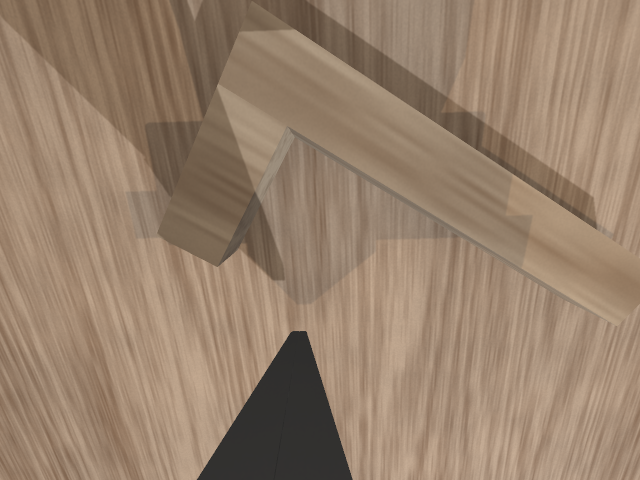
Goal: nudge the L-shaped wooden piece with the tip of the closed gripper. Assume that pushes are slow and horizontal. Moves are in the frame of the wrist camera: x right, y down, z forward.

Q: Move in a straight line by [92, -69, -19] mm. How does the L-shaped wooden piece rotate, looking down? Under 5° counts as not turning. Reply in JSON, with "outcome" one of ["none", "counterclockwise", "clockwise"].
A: {"outcome": "counterclockwise"}

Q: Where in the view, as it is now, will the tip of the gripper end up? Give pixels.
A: [606, 126]

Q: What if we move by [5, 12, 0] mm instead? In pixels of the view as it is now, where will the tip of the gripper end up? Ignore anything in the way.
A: [313, 369]

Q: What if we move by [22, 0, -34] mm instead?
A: [381, 395]

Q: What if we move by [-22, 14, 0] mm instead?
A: [239, 374]

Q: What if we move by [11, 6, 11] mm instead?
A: [328, 340]
